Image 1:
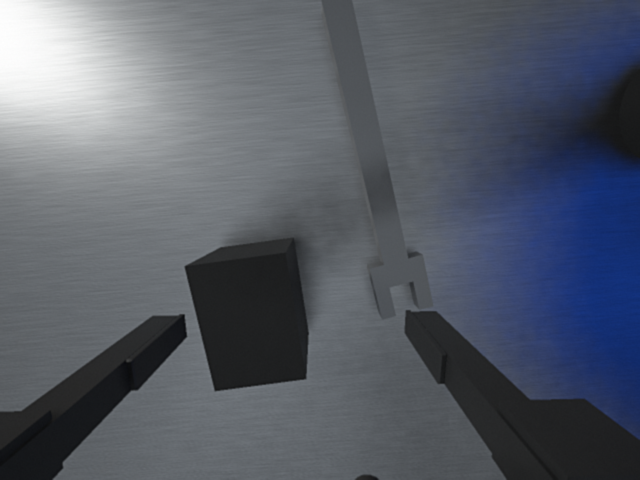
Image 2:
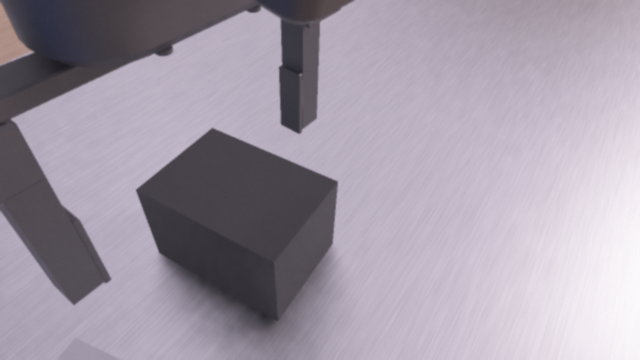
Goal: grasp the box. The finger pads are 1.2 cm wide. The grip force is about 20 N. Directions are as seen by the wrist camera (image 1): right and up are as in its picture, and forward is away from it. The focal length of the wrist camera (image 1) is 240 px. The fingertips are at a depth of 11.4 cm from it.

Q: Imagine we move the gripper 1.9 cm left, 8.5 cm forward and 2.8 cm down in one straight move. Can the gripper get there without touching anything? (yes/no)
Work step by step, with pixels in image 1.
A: Path of the gripper's tip: (296, 323) to (283, 321)
Height above the table: 9.9 cm to 2.0 cm
After 4.9 cm, a finger hits the box at (208, 325).
Answer: no

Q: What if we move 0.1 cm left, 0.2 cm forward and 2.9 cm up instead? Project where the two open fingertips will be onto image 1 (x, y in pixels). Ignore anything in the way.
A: (187, 263) and (402, 260)

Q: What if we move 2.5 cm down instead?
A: (185, 377) and (403, 373)
